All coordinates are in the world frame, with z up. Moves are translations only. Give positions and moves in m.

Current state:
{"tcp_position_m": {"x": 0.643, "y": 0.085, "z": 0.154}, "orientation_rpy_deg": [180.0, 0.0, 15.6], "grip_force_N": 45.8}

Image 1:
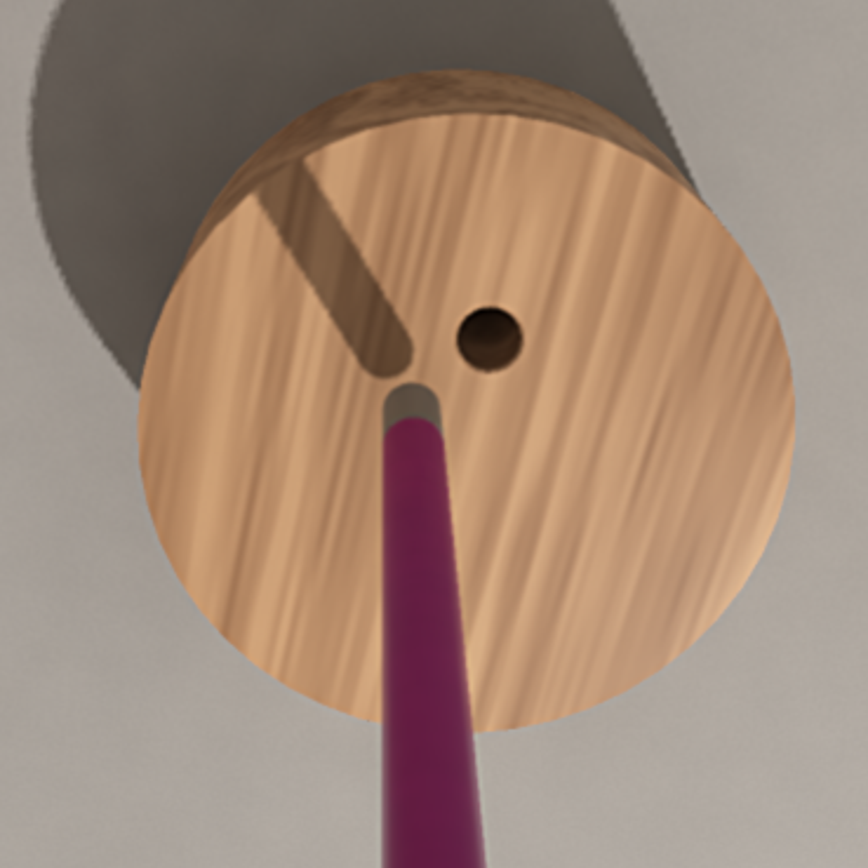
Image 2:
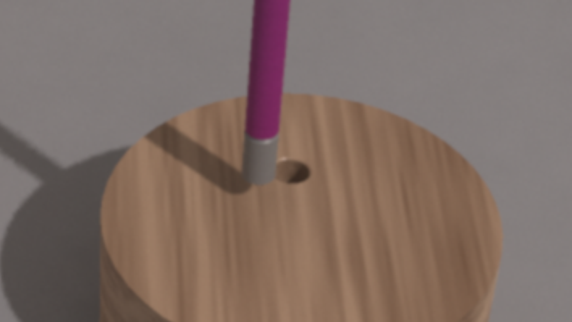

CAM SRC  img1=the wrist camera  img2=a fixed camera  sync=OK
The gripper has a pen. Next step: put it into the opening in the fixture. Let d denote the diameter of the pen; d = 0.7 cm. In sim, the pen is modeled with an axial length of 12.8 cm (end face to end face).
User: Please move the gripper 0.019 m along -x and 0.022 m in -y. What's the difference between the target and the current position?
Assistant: {"x": -0.019, "y": -0.022, "z": 0.000}
